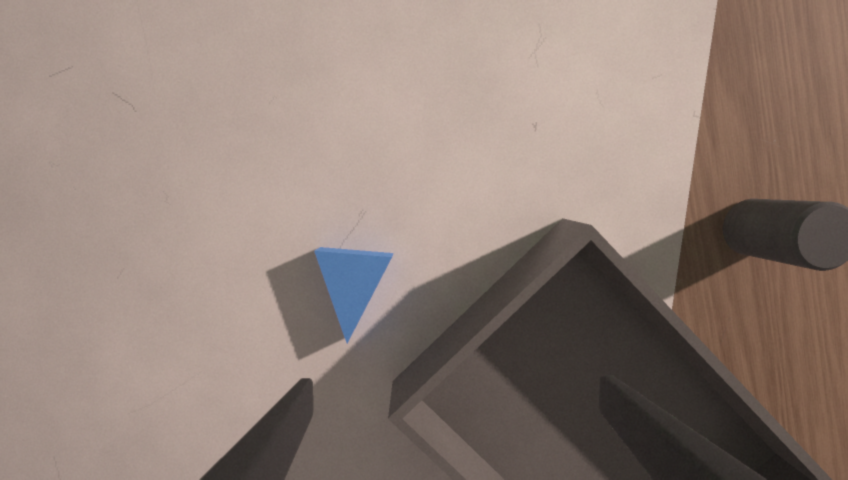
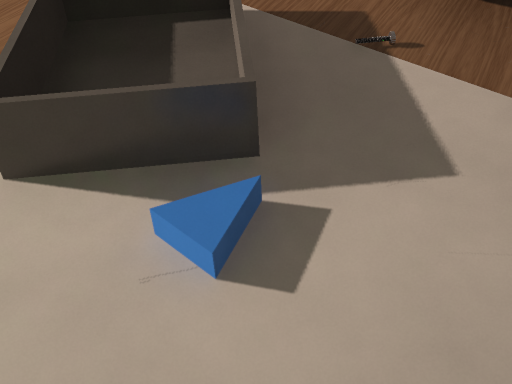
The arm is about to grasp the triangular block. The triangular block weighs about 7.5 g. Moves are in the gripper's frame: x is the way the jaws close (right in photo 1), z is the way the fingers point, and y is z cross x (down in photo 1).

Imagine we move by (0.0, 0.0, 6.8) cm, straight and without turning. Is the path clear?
Yes

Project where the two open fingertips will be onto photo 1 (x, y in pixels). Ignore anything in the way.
(350, 321) and (535, 319)
